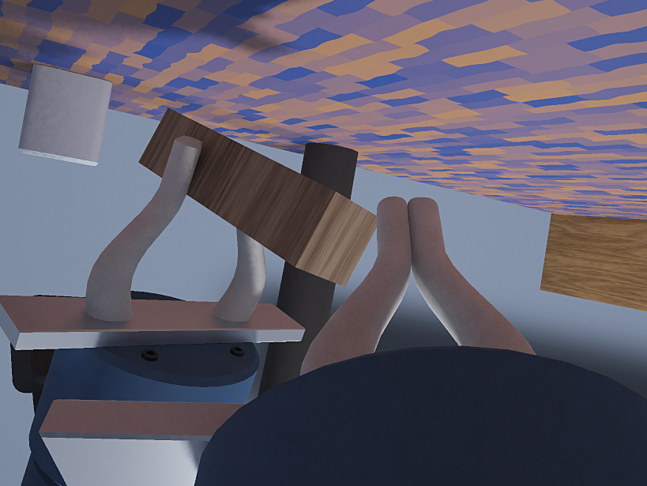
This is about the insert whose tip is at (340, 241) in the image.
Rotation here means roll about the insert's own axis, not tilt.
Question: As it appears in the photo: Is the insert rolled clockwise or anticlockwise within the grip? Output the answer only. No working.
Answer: clockwise
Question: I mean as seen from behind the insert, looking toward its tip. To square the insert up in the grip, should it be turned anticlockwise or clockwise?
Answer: clockwise
